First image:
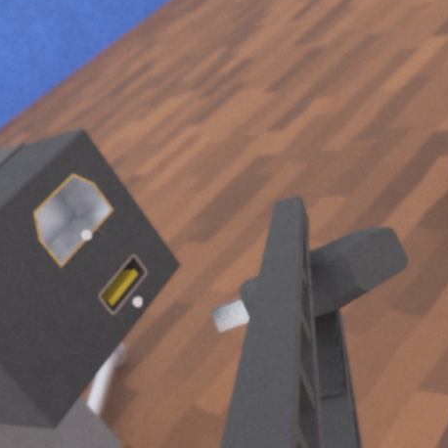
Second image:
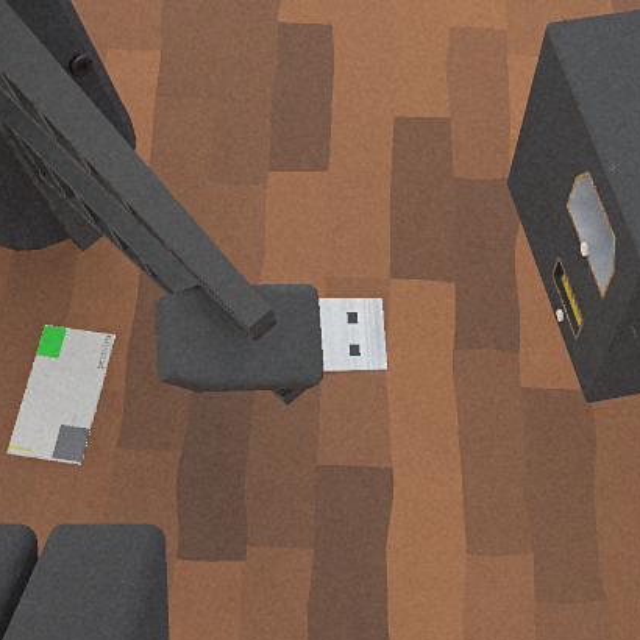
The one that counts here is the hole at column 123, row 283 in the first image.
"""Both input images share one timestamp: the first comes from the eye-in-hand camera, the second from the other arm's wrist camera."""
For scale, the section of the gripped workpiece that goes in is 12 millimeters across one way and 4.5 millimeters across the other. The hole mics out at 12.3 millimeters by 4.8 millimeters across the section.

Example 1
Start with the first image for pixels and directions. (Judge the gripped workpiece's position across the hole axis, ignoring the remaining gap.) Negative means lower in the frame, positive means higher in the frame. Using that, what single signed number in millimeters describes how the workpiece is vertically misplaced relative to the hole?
-6.6 mm

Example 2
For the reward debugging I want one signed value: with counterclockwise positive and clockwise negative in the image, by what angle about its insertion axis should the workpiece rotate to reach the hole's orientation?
24°

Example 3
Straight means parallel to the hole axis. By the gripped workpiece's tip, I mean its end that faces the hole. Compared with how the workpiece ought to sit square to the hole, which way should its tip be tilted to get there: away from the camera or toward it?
Toward it

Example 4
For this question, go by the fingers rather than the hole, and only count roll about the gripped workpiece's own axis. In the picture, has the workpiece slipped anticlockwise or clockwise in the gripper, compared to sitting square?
clockwise

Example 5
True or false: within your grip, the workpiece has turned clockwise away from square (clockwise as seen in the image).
True

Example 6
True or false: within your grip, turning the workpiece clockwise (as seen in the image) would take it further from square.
True

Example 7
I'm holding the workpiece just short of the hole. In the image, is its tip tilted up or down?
Down

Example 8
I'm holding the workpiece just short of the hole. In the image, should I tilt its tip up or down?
Up

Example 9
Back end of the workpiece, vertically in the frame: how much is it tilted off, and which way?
11°, up

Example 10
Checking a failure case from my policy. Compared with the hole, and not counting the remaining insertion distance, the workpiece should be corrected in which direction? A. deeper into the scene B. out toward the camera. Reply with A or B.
B

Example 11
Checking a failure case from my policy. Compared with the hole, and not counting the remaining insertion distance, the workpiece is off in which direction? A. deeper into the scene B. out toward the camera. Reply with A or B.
A
